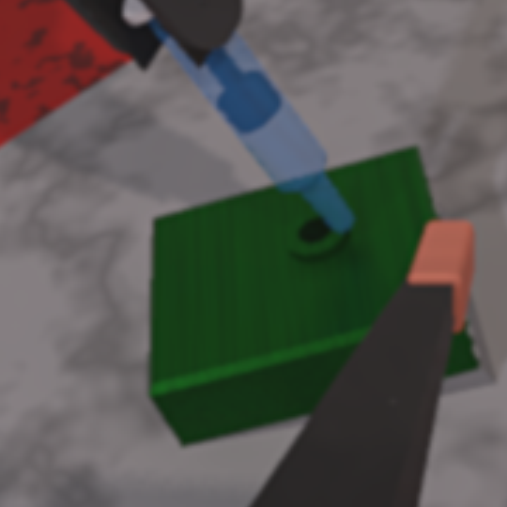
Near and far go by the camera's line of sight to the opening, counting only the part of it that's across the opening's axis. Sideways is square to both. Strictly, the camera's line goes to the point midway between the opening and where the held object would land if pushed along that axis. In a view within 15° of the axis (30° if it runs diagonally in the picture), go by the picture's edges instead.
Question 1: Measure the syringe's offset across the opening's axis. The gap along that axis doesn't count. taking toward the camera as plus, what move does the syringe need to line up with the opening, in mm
-3.5 mm
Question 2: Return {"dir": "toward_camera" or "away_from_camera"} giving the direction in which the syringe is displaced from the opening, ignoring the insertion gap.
{"dir": "toward_camera"}
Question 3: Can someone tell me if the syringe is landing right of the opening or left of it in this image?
It's landing right of it.
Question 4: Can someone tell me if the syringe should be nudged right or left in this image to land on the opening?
It should be nudged left.
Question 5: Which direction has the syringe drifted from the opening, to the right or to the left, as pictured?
It has drifted to the right.
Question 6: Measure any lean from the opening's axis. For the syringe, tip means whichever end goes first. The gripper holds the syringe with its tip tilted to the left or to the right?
The tip is tilted to the right.
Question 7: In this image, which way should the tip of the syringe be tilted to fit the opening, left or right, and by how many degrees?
Left, 15 degrees
